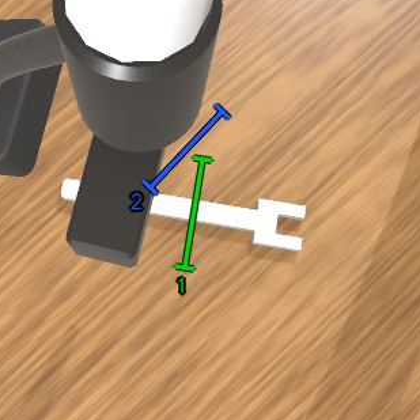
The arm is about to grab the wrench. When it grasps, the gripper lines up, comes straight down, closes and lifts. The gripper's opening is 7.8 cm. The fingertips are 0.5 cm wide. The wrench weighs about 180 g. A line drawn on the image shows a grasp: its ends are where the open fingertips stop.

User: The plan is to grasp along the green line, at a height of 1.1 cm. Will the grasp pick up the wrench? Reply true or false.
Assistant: false
